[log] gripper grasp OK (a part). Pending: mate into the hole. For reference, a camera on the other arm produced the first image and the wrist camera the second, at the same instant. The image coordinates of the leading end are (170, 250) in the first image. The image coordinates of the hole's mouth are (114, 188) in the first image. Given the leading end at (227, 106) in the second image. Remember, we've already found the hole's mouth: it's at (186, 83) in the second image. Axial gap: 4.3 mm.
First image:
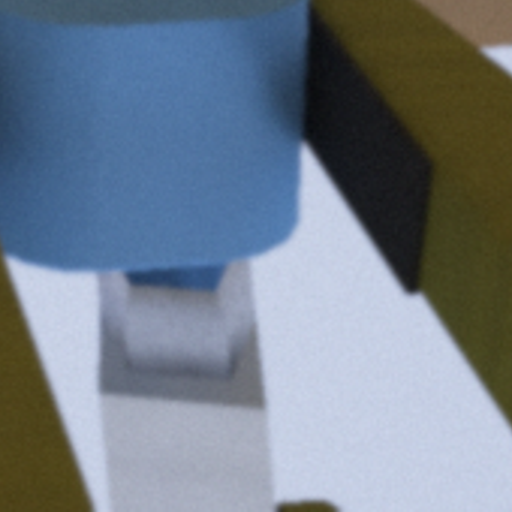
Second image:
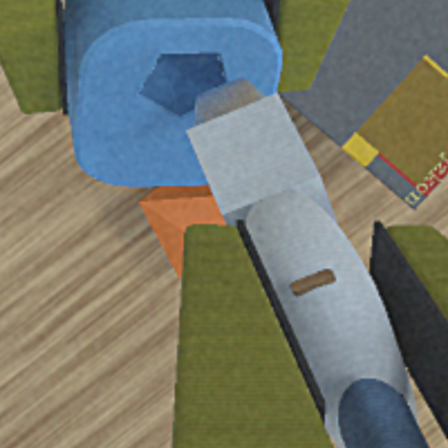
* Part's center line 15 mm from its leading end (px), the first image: (188, 447)
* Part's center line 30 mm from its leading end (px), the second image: (340, 348)
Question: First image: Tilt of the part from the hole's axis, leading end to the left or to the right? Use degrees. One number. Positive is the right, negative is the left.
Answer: -6.0
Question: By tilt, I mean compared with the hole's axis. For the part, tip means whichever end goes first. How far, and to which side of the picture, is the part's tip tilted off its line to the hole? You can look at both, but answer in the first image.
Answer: 6.0° to the left
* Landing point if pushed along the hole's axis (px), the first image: (172, 189)
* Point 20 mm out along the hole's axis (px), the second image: (223, 223)
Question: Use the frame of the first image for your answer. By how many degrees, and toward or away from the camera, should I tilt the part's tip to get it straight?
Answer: 5.8 degrees, away from the camera.
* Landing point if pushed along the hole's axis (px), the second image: (219, 79)
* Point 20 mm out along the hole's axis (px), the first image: (106, 467)
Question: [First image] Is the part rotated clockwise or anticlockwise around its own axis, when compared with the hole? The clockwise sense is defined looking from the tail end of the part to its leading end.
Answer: Anticlockwise
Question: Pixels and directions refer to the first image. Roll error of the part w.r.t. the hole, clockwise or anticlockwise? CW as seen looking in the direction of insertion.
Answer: Anticlockwise
